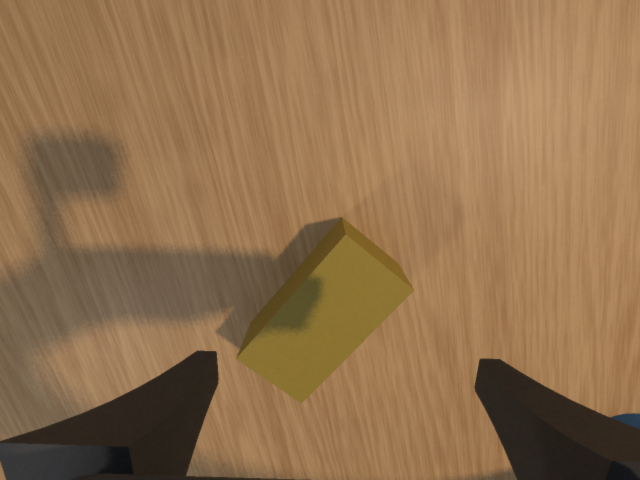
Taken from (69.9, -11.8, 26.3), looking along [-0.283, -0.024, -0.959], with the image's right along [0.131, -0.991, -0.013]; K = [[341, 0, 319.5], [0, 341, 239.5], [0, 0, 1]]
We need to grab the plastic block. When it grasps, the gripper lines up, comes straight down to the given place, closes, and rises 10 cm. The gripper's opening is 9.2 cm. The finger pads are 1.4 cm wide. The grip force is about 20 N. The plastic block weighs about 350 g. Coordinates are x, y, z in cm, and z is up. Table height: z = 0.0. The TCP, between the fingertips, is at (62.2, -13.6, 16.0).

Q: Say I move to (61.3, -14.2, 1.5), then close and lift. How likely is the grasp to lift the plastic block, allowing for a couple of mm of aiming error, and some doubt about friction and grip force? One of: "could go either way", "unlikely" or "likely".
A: could go either way
